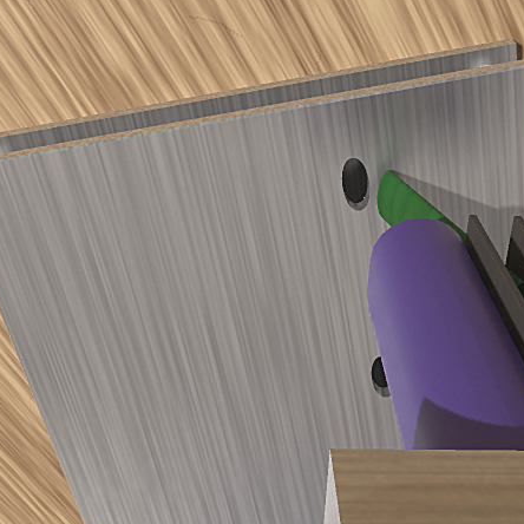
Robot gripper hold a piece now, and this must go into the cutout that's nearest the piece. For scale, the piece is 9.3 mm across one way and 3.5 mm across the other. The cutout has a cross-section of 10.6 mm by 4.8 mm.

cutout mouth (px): [355, 184]
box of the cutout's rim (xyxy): [341, 157, 369, 210]
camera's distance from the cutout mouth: 15.3 cm
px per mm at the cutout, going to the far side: 5.0
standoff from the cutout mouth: 2 mm
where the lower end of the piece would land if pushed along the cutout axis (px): [385, 190]
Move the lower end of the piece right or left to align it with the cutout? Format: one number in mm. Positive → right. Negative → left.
-5
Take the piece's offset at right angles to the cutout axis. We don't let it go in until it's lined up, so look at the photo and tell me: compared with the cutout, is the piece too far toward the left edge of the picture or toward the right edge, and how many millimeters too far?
Toward the right edge, 5 mm
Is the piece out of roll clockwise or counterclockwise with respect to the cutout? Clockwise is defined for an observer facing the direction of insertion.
clockwise
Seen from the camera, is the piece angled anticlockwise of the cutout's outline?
No
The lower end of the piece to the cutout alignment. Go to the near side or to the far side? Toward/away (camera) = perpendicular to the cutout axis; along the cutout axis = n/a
near side
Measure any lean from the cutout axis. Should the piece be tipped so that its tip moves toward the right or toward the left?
Its tip should move toward the right.
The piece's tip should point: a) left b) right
b
